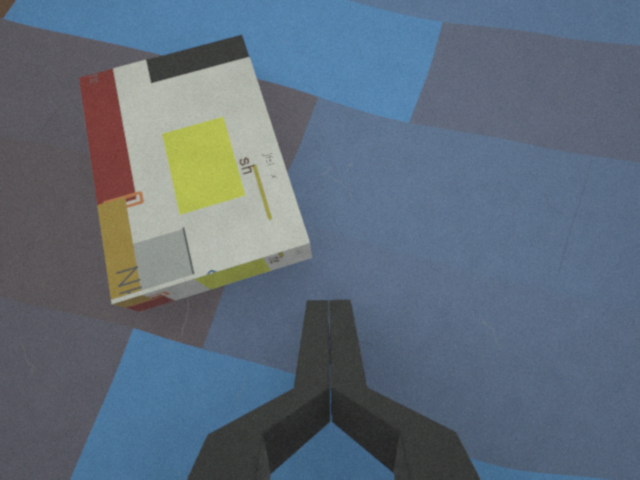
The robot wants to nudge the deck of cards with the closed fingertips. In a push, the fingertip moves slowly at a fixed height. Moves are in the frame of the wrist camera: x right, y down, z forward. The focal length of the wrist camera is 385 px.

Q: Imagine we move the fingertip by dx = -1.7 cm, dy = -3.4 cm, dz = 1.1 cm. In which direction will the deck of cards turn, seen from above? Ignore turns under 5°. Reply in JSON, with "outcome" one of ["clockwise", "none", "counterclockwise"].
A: {"outcome": "counterclockwise"}

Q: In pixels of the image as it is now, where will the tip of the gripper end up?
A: (275, 208)

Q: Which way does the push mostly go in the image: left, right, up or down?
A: up

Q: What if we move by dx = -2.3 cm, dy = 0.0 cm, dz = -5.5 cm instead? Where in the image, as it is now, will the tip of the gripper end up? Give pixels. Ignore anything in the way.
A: (190, 389)
